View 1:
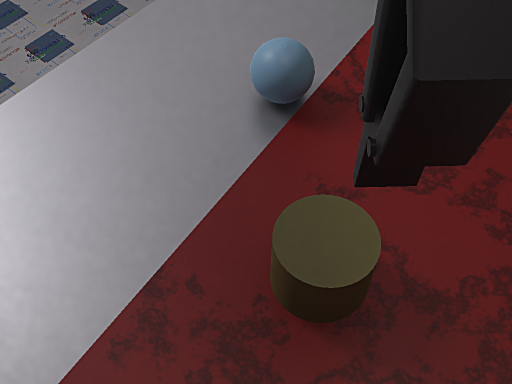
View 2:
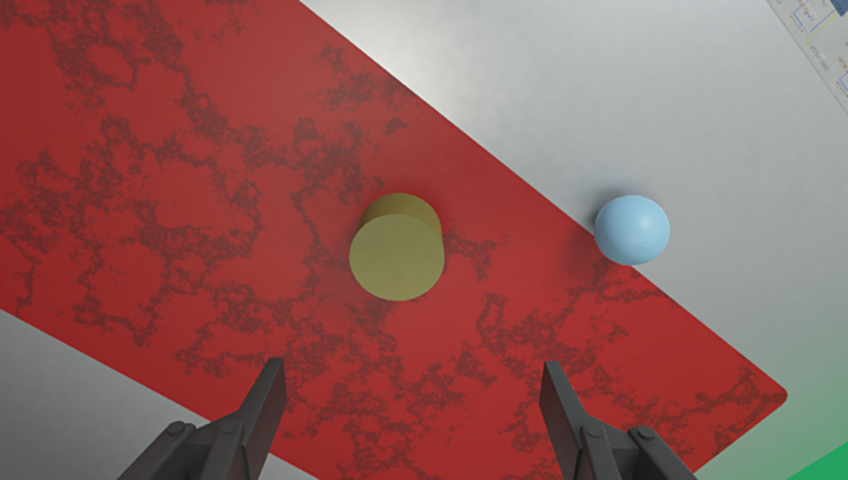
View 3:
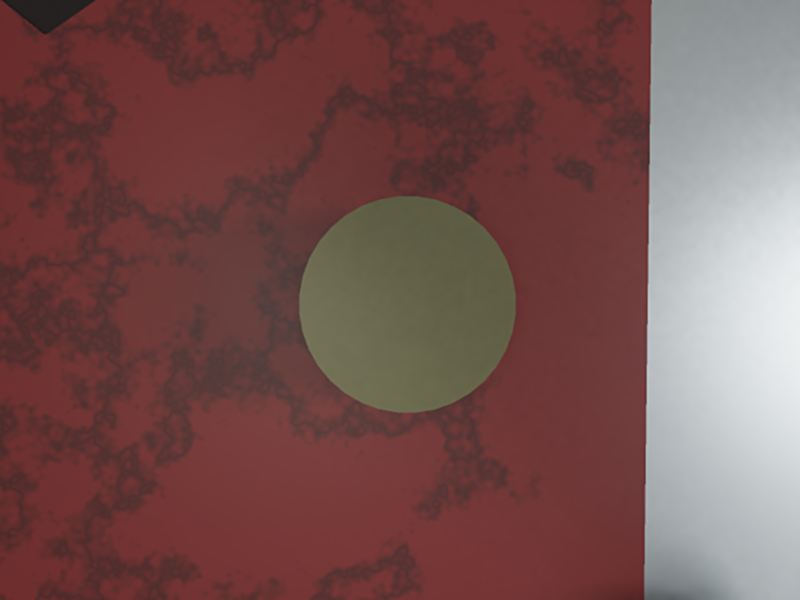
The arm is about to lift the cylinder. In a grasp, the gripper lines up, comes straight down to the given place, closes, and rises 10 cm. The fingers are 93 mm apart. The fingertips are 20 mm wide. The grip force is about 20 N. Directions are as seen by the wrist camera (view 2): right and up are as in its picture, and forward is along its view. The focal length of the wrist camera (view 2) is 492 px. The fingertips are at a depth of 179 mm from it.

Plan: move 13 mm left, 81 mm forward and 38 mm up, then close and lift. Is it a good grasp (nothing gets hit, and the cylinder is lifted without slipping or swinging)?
No

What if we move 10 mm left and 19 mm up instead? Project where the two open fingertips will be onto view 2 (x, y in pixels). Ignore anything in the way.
(258, 328) and (514, 331)

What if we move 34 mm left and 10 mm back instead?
(178, 388) and (449, 391)

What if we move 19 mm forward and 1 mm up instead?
(298, 363) and (530, 366)

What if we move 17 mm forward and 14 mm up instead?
(297, 332) and (531, 335)
